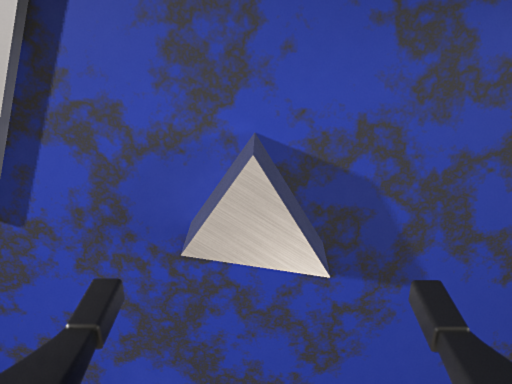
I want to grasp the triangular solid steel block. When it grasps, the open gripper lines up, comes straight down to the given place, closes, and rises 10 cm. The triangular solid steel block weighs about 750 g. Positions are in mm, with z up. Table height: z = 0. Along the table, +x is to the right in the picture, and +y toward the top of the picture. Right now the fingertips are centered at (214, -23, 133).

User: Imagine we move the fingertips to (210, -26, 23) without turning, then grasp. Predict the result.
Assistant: It slips out of the fingers as they lift.
